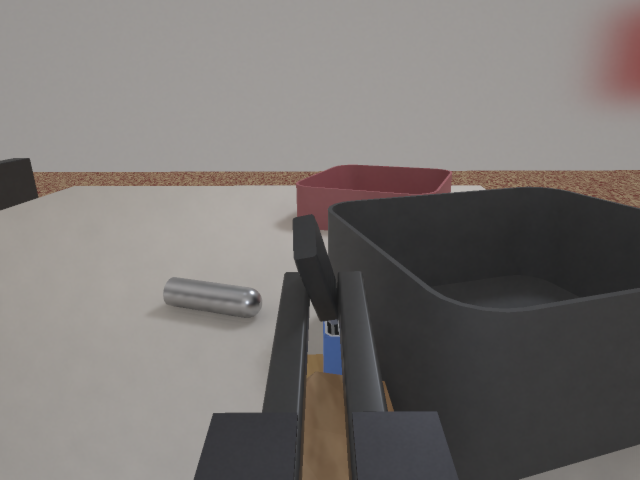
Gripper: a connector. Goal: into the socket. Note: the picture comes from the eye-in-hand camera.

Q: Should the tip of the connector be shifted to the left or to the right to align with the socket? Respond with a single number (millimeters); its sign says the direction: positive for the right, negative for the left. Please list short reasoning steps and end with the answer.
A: Tip at (332, 310), socket at (332, 326)
Gap along the axis ≈ 8.3 mm
Pushed straight in, it lands at (332, 327)
Its miss has a component of 0.6 px to the left
Scale that way ≈ 2.31 px/mm
Offset = 0.6 / 2.31 = 0.3 mm
Answer: 0.3
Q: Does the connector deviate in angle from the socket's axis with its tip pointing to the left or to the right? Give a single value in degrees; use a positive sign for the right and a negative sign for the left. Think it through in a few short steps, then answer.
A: Tip at (332, 310)
50 mm back along its center line: (304, 236)
If it were straight, that would be at (331, 195)
The difference has a component of 25.6 px to the left
At about 2.74 px/mm, that's 25.6 / 2.74 = 9.3 mm
Its tail end leans asin(9.3 / 50) = 11° that way, so its tip points to the right
Answer: 11
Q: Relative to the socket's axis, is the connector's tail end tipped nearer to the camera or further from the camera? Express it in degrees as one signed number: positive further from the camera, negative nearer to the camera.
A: -32
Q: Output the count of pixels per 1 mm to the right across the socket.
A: 2.3
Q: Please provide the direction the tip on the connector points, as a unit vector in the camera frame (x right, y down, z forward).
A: [0.21, 0.63, 0.75]
